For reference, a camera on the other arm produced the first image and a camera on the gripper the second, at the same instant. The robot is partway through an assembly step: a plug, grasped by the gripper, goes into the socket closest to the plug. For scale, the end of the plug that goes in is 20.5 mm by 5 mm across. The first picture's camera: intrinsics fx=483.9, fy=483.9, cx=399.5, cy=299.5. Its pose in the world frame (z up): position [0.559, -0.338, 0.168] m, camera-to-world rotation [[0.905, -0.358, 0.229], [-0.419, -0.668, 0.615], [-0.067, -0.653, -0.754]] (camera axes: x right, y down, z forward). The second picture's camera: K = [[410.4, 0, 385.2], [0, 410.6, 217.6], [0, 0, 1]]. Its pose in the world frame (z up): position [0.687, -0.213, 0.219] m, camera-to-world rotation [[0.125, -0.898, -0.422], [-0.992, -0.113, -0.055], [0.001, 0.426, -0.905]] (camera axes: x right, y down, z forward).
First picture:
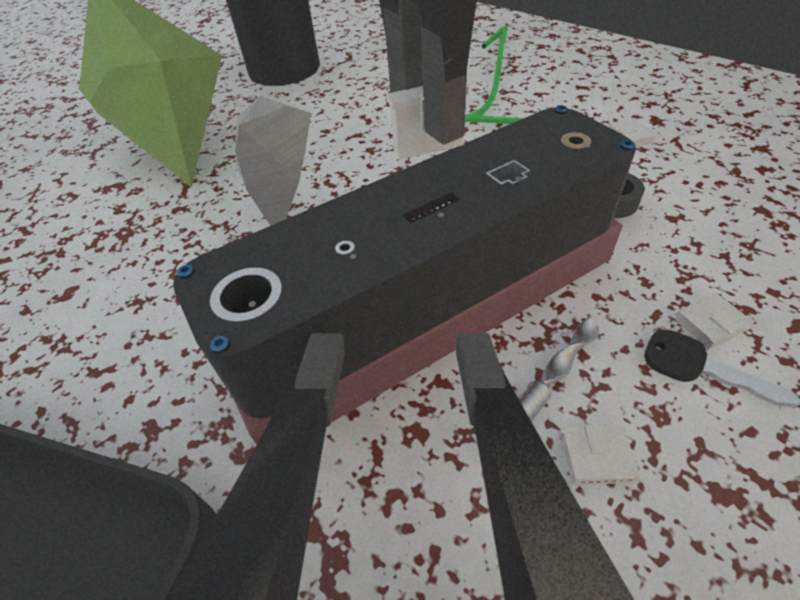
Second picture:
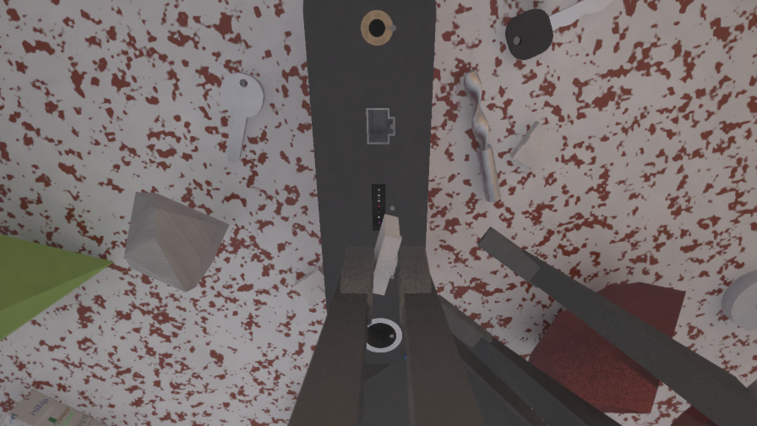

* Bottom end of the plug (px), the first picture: (428, 148)
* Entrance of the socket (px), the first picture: (431, 207)
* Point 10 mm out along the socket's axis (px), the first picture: (431, 183)
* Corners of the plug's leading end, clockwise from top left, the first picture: (394, 151), (457, 137), (463, 145), (399, 160)
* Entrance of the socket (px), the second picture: (378, 207)
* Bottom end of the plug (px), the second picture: (384, 240)
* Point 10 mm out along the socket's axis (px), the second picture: (378, 218)
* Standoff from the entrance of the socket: 25 mm
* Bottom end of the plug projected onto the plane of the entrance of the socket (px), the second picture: (384, 212)
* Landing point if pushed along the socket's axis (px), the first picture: (430, 212)
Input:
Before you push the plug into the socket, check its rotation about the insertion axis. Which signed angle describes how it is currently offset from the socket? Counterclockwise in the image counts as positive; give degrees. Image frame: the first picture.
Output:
-15°
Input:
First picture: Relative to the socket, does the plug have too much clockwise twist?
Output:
Yes.
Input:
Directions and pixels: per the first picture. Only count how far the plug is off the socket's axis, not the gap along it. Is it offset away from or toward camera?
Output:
Toward
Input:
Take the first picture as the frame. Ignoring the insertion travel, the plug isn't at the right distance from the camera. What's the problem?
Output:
It's too close to the camera.
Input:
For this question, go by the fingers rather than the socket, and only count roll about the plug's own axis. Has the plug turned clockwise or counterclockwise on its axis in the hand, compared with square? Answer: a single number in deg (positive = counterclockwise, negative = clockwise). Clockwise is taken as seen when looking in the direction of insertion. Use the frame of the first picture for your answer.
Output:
-15
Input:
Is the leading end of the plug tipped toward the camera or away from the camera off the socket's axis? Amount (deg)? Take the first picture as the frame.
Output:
0°
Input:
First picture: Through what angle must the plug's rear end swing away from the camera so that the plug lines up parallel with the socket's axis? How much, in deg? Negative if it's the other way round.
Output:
0
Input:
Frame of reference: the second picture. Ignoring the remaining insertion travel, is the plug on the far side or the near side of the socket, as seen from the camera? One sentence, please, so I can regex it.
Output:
It is on the far side.
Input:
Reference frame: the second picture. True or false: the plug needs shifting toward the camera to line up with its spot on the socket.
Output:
True
